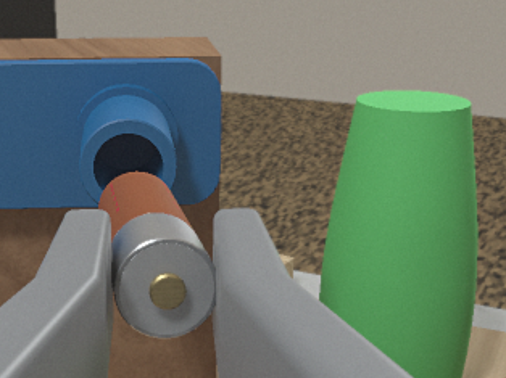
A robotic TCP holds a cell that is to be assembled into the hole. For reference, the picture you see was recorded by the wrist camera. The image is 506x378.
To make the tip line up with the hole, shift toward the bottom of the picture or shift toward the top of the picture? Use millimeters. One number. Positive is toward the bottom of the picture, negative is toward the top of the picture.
+2

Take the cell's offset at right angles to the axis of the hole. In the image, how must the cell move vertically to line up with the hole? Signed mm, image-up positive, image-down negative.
-2 mm

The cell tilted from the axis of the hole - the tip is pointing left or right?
Left

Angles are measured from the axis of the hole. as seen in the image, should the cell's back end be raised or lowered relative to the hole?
it should be lowered.

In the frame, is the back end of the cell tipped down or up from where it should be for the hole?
up
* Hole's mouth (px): (128, 167)
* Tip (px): (136, 209)
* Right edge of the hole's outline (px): (163, 167)
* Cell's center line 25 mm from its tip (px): (149, 242)
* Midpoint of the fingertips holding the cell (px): (162, 269)
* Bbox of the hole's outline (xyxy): [93, 133, 163, 201]
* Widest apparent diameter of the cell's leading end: 76 px
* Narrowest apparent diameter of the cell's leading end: 74 px
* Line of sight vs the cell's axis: 13°
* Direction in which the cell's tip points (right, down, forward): [-0.12, -0.27, 0.96]
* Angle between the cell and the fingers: 11°
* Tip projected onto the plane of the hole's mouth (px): (132, 159)
